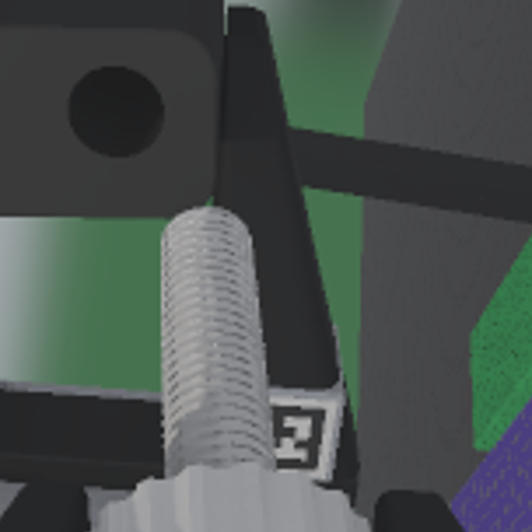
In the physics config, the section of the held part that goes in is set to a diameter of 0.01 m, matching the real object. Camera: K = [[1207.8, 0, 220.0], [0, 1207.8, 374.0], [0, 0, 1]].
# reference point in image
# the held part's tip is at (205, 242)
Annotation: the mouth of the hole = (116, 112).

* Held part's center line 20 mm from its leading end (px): (214, 368)
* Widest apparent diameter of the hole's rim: 98 px
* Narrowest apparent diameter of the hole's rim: 90 px
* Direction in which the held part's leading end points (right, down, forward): [-0.05, -0.68, 0.73]
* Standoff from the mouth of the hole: 12 mm
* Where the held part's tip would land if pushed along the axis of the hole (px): (209, 192)
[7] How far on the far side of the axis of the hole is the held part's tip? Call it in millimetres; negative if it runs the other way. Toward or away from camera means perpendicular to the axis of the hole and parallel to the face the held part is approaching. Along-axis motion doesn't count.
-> 8
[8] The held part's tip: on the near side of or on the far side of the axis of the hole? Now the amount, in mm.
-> 8 mm to the far side
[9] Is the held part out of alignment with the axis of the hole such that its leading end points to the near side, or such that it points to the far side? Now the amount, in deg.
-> 7.9 deg to the near side
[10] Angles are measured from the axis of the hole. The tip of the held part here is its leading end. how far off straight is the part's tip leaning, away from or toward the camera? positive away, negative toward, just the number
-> -7.9°
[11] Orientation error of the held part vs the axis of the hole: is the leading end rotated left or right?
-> Left
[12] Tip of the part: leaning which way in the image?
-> Left
